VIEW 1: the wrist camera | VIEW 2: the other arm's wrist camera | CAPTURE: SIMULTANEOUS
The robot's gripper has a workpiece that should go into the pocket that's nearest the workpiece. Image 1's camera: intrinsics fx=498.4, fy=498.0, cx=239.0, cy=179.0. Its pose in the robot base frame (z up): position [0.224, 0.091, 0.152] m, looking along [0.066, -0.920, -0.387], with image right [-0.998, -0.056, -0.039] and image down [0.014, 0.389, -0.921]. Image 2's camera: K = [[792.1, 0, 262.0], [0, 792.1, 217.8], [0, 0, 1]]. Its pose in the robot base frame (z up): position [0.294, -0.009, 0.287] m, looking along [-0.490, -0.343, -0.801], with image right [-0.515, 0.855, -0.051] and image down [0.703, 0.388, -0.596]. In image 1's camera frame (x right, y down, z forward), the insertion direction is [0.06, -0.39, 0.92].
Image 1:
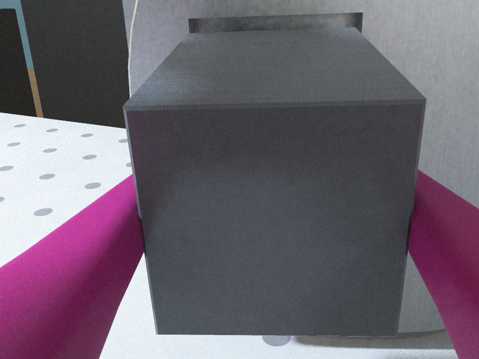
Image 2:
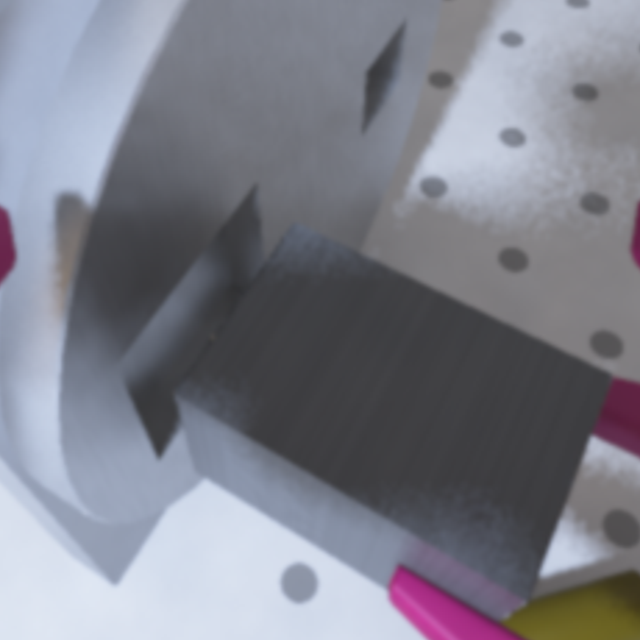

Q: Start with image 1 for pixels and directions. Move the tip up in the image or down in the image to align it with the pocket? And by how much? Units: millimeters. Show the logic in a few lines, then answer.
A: Tip at (272, 109), pocket at (275, 101)
Gap along the axis ≈ 11.3 mm
Pushed straight in, it lands at (271, 101)
Its miss has a component of 0.1 px down in the image
Scale that way ≈ 2.82 px/mm
Offset = 0.1 / 2.82 = 0.0 mm
Final answer: 0.0 mm
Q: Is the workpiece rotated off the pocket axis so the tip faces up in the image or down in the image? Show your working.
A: Tip at (272, 109)
50 mm back along its center line: (272, 173)
If it were straight, that would be at (273, 164)
The difference has a component of 8.7 px down in the image
At about 3.94 px/mm, that's 8.7 / 3.94 = 2.2 mm
Its tail end leans asin(2.2 / 50) = 3° that way, so its tip points up in the image
Final answer: up
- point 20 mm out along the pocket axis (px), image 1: (276, 116)
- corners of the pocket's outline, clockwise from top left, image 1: (188, 18), (363, 12), (354, 175), (200, 177)
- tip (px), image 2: (240, 351)
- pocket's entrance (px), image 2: (205, 327)
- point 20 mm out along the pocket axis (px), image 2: (273, 362)
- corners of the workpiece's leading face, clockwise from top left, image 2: (291, 224), (289, 321), (193, 467), (174, 391)
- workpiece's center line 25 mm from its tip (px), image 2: (329, 399)
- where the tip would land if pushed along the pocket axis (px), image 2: (203, 331)
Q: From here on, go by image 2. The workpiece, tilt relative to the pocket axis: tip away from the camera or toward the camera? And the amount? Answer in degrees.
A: 2° toward
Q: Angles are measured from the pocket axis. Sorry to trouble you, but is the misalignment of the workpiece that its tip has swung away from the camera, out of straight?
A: No
